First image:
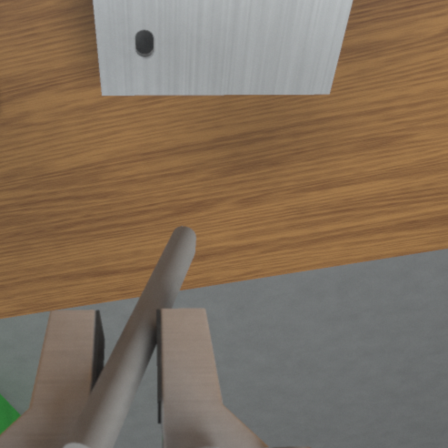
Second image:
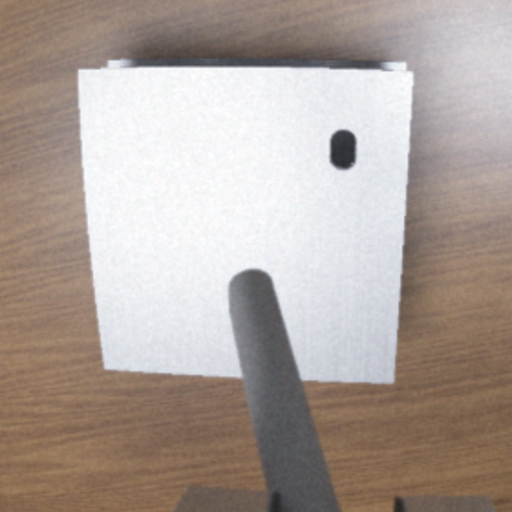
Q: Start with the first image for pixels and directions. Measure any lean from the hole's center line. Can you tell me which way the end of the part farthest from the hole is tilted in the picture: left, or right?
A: Left
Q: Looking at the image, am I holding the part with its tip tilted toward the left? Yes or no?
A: No
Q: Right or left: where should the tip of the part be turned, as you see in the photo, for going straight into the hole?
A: left
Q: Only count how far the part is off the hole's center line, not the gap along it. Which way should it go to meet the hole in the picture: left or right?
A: Left
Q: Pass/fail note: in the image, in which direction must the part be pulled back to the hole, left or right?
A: Left
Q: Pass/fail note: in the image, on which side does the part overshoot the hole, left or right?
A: Right
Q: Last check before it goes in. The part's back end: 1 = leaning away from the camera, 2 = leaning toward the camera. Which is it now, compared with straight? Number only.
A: 2
